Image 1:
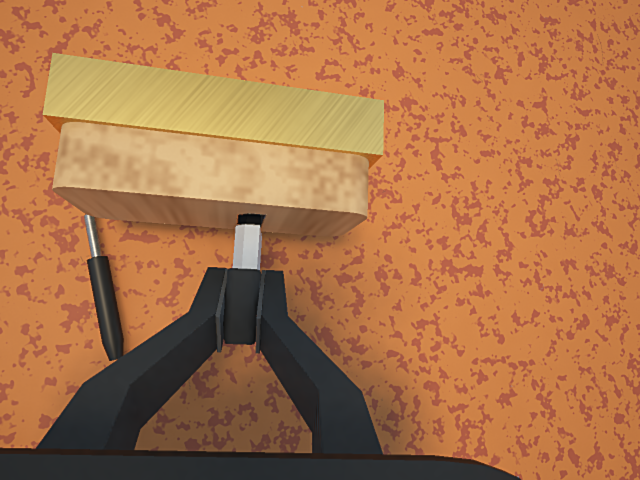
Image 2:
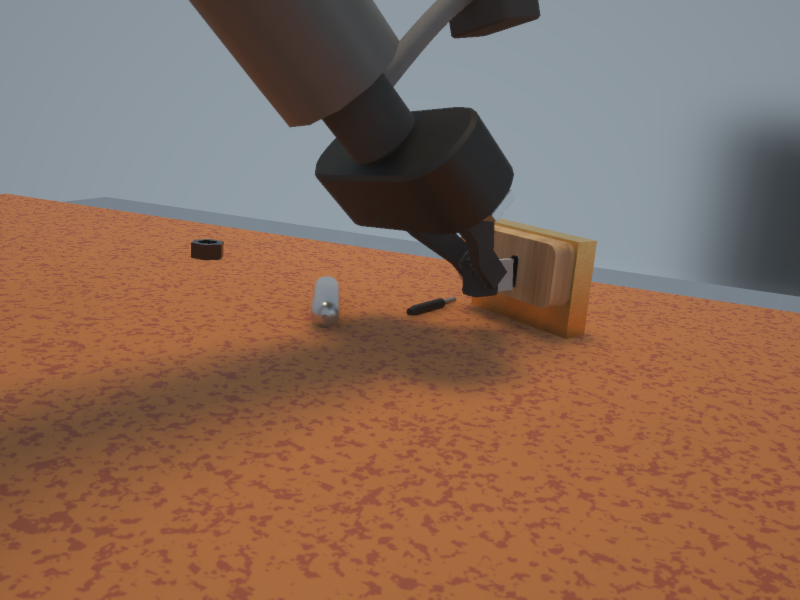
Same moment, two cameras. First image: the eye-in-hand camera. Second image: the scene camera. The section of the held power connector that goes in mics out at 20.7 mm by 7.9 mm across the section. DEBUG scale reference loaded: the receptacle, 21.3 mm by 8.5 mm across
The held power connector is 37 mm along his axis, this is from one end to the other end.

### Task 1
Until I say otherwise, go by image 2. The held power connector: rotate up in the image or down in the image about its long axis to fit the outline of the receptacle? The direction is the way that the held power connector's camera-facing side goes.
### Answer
down

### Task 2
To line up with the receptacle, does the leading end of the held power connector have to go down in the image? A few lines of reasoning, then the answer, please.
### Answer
Leading end at [508, 273], receptacle at [512, 270]
Gap along the axis ≈ 3.0 mm
Pushed straight in, it lands at [512, 273]
Its miss has a component of 2.8 px down in the image
Scale that way ≈ 1.48 px/mm
Offset = 2.8 / 1.48 = 1.9 mm
Answer: no

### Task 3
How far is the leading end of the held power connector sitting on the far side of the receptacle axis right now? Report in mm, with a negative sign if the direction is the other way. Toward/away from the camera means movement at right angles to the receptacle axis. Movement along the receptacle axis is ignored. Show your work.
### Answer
Image 2: leading end at [508, 273], receptacle at [512, 270]
Image 1: leading end at [249, 230], receptacle at [250, 220]
Let g be the gap along the axis, d the offset away from image 2's camera, and s the offset downward in image 2
s ≈ 1.9 mm
In image 2 it looks 2.5 mm out along the axis: 0.71 g + 0.7 d = 2.5
In image 1 it looks 0.0 mm across the axis (right is positive): -0.97 d + 0.24 s = 0.0
Solving: g = 3.1 mm, d = 0.5 mm
Answer: 0.5
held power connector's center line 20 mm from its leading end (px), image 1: [245, 288]
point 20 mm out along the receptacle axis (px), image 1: [246, 279]
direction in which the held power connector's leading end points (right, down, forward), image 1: [0.04, -0.98, 0.17]
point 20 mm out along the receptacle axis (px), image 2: [490, 272]
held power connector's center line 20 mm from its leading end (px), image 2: [487, 275]
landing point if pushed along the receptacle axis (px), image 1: [250, 221]
